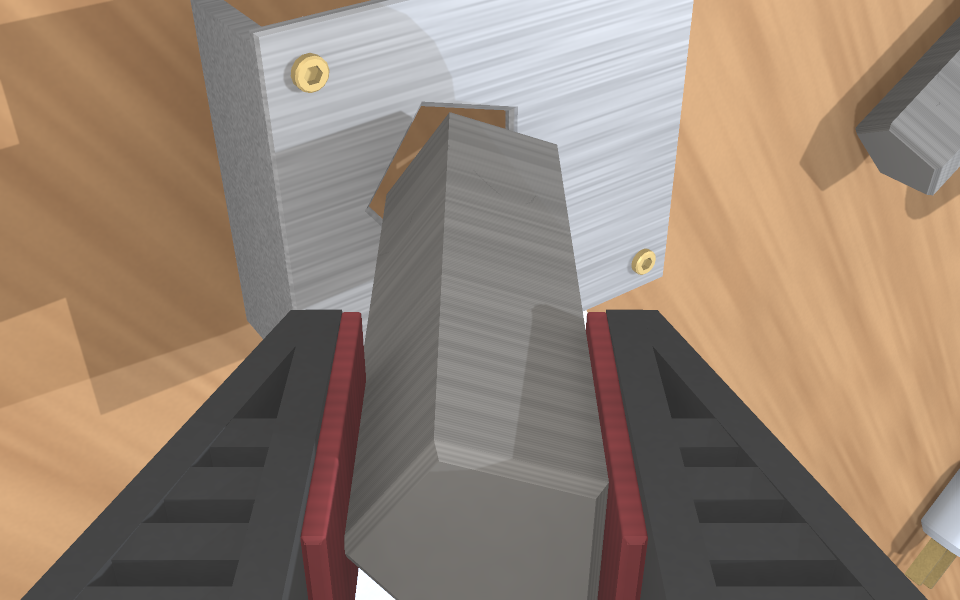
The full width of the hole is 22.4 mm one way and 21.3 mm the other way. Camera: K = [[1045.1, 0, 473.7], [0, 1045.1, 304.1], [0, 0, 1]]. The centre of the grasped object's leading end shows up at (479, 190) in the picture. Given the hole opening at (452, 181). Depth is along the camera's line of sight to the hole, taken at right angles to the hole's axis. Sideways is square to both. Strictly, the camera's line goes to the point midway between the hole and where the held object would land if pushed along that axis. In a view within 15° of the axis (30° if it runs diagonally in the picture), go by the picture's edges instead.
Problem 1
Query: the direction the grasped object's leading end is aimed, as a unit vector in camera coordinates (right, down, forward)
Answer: [0.00, -0.56, 0.83]

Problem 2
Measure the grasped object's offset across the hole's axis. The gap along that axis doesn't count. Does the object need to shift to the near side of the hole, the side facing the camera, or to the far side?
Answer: far

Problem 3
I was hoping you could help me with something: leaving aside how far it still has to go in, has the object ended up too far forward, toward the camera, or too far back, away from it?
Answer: forward

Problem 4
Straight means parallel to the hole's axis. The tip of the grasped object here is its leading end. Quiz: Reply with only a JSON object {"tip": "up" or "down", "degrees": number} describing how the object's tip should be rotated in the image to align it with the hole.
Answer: {"tip": "down", "degrees": 22}

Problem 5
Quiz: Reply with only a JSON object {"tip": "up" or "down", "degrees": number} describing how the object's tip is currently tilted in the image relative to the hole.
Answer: {"tip": "up", "degrees": 22}

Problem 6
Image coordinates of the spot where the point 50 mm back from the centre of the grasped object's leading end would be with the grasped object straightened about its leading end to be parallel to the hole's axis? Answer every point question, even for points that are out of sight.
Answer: (790, 413)

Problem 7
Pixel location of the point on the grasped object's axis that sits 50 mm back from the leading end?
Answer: (481, 470)

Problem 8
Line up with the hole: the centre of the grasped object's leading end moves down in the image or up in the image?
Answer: Down

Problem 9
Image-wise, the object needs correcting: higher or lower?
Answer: Lower

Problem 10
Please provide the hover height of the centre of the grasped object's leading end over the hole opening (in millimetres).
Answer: 5.9 mm

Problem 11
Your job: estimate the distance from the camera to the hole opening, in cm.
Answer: 13.5 cm

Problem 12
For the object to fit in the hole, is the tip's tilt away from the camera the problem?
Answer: Yes

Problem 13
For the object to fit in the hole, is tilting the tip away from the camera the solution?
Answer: No

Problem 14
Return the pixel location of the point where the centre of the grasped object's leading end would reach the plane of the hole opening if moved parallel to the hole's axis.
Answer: (453, 171)

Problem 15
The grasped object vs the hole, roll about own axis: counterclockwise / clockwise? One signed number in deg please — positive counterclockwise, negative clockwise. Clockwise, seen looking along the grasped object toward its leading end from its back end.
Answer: -1
